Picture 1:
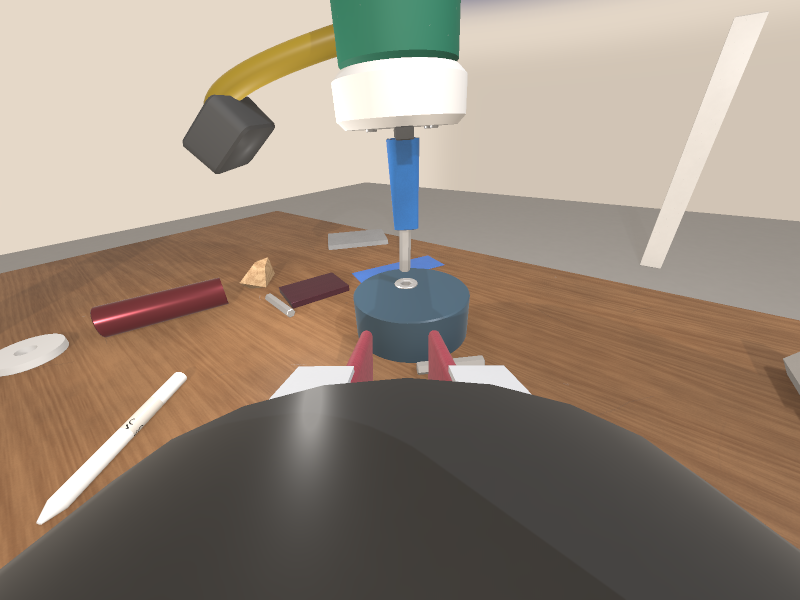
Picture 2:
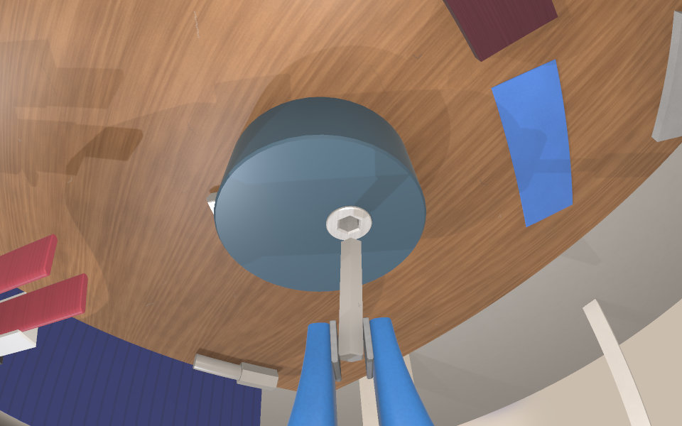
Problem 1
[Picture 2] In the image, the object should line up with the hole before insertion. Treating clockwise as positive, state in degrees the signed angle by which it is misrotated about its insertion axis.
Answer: -7°
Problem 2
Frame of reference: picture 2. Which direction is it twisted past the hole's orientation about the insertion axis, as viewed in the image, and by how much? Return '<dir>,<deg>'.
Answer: counterclockwise,7
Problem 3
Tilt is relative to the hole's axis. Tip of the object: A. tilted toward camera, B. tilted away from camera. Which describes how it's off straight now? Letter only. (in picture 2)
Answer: A
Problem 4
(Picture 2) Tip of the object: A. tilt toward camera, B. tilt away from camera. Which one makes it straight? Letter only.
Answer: B
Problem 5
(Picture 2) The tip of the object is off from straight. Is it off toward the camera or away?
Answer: toward
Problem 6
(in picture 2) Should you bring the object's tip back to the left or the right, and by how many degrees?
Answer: The left, 4°
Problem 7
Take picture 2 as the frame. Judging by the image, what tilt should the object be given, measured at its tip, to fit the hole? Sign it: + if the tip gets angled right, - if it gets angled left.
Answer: -4°
